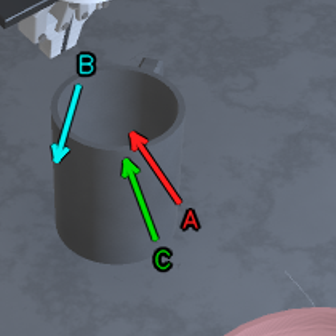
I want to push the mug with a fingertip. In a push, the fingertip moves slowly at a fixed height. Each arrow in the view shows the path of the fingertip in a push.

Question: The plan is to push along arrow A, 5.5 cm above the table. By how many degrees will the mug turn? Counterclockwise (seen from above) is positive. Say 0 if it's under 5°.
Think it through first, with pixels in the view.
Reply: The push goes from (178, 201) to (132, 134).
In the view, it goes mostly up.
The center of mass is at (120, 165). Projected to the push's height, it's at (121, 141).
The push's line passes right of the center of mass.
Pushing up, right of the center of mass, turns it counterclockwise.
Answer: 14
